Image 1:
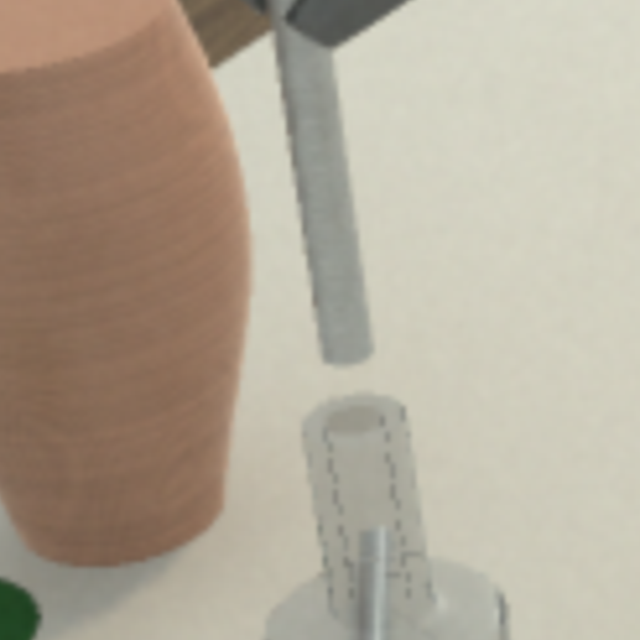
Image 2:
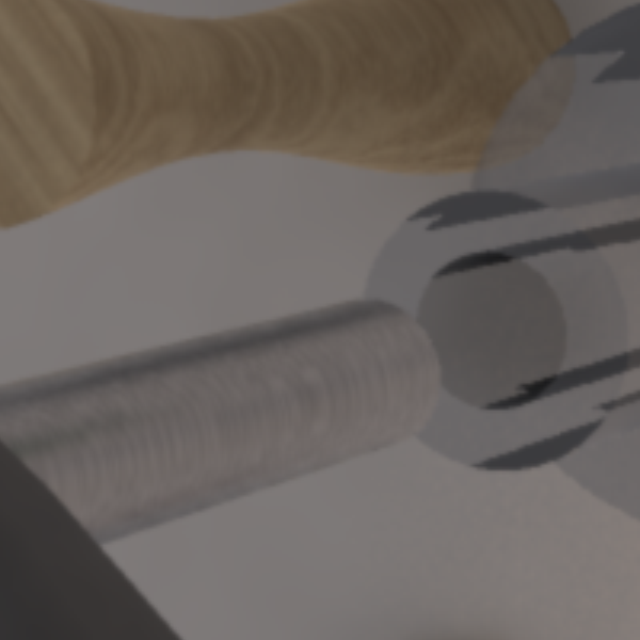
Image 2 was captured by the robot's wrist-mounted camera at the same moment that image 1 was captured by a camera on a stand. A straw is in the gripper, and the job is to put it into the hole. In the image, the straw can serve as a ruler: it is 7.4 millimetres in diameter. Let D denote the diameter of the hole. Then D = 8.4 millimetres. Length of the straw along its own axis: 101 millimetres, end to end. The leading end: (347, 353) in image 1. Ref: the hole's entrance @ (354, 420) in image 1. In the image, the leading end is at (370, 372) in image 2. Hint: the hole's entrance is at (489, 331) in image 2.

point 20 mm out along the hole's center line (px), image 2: (301, 381)
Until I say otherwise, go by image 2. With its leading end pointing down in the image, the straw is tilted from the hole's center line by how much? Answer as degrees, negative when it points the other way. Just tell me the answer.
-0.4
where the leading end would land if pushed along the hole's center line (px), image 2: (471, 344)
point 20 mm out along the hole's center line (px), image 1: (334, 293)
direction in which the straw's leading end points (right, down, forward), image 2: [0.66, -0.09, 0.75]
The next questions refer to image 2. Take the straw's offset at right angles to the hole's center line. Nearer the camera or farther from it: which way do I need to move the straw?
Nearer the camera.
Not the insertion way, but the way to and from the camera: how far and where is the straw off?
1.2 mm too far from the camera
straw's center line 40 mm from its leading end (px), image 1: (308, 82)
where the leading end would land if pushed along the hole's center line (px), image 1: (358, 423)
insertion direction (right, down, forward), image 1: [0.07, 0.84, 0.54]
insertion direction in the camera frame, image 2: [0.66, -0.08, 0.75]
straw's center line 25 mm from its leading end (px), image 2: (85, 455)
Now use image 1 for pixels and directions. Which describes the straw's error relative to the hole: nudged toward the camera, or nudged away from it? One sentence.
It's nudged toward the camera.
